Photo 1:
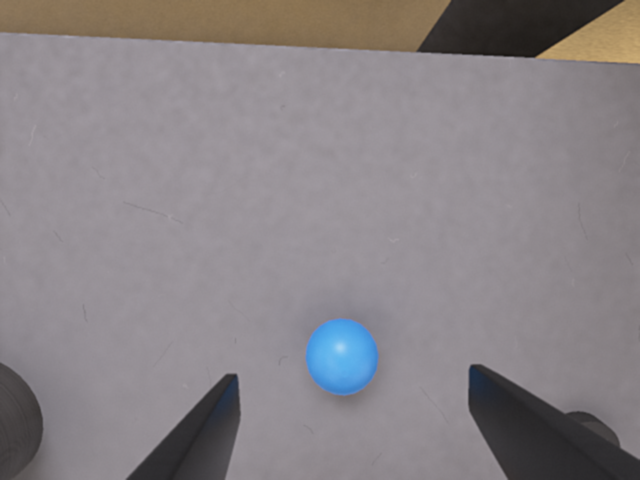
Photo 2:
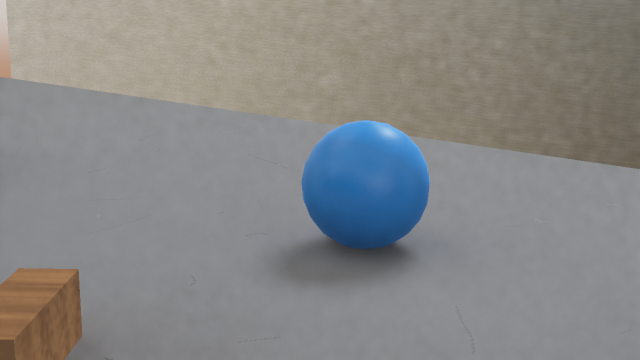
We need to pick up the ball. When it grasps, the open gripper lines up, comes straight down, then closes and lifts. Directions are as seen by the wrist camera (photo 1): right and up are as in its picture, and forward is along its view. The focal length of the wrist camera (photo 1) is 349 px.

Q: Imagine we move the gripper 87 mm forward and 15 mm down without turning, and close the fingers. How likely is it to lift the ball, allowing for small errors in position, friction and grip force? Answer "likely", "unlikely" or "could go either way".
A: likely

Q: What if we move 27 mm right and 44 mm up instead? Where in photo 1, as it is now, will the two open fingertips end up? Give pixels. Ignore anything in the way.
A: (323, 261) and (551, 253)

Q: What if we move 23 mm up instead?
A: (239, 326) and (468, 317)
